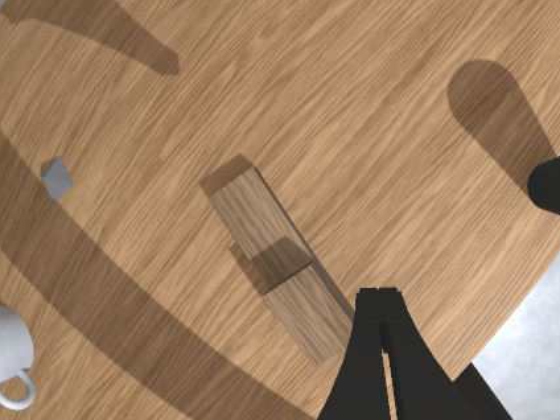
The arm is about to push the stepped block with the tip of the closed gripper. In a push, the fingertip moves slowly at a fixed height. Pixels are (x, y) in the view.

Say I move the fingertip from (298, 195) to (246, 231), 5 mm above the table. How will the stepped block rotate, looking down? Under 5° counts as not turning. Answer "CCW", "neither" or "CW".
CCW
